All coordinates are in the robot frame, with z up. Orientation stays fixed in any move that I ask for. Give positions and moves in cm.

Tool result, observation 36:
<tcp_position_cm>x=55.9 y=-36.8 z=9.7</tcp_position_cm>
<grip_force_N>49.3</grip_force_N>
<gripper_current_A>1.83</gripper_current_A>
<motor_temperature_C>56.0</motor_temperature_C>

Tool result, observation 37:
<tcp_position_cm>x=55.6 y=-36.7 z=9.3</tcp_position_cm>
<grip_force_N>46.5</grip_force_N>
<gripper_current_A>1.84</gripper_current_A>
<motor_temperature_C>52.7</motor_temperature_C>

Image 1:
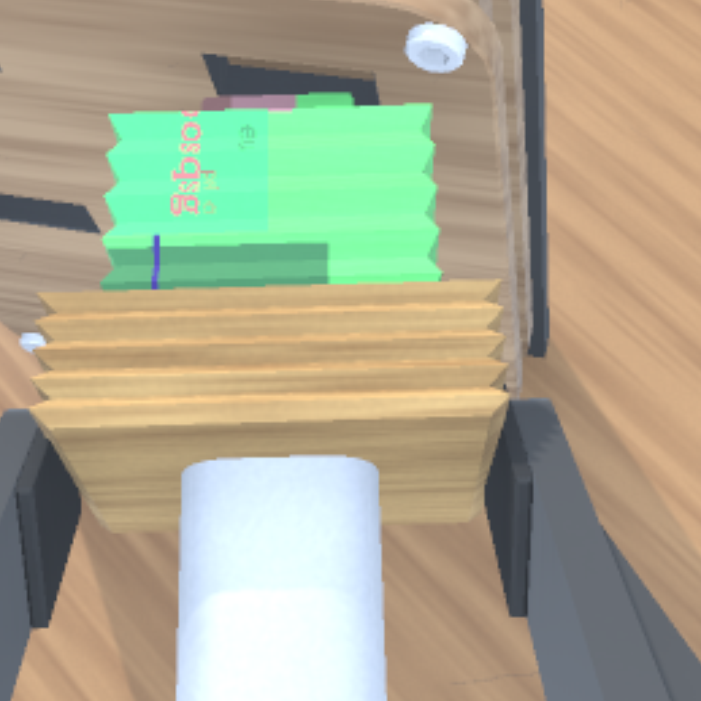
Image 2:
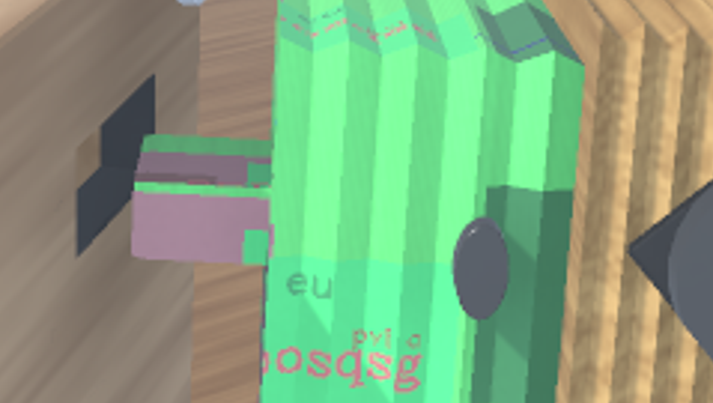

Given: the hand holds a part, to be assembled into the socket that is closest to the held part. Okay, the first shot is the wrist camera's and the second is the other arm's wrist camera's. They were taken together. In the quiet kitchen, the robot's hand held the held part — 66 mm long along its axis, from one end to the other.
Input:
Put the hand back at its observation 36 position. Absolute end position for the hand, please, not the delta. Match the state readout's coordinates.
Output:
x=55.9 y=-36.8 z=9.7
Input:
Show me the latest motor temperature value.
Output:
52.7 C
